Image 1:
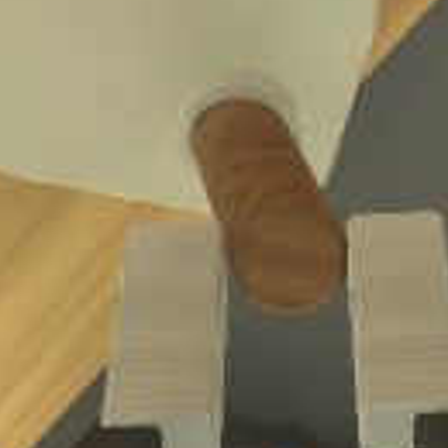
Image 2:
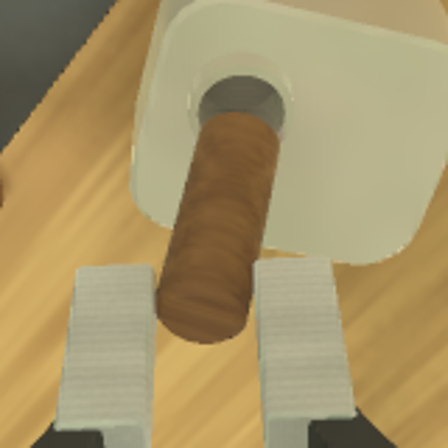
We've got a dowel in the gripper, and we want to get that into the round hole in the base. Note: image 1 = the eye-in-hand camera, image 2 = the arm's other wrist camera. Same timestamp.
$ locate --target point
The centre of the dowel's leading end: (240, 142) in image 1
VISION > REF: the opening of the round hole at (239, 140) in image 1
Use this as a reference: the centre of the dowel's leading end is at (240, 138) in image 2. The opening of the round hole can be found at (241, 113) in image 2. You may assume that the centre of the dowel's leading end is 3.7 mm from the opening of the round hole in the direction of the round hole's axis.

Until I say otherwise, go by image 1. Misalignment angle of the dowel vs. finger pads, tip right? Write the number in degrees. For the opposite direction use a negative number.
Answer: -11.1

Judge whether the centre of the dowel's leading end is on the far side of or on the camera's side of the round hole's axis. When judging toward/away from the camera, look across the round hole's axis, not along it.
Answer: Camera's side

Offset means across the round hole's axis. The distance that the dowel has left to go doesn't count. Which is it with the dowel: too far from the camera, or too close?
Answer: Too close to the camera, 2.3 mm.
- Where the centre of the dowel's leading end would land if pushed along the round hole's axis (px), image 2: (239, 126)
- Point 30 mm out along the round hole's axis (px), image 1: (234, 283)
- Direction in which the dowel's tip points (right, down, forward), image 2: [0.15, -0.71, 0.69]
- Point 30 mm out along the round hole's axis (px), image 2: (249, 222)
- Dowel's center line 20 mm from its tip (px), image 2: (219, 230)

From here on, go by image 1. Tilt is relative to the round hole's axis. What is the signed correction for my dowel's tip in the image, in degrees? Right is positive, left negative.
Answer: 10.0°

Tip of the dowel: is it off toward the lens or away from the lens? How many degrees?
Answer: Away from the lens, 12.4°

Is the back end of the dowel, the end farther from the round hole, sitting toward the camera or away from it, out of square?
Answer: Toward the camera
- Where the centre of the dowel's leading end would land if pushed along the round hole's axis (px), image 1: (241, 126)
